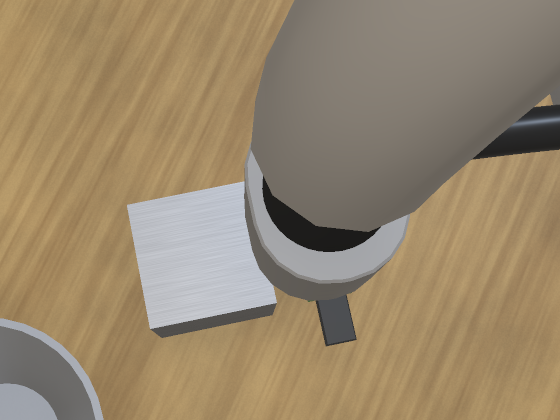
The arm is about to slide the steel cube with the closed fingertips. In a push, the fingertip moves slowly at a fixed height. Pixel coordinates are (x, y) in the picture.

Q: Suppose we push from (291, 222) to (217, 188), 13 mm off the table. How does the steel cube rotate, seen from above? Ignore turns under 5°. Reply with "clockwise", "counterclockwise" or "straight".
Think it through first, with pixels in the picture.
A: In the picture, it goes mostly left.
The center of mass is at (203, 263). Projected to the push's height, it's at (205, 268).
The push's line passes above the center of mass.
Pushing left, above the center of mass, turns it counterclockwise.
Answer: counterclockwise
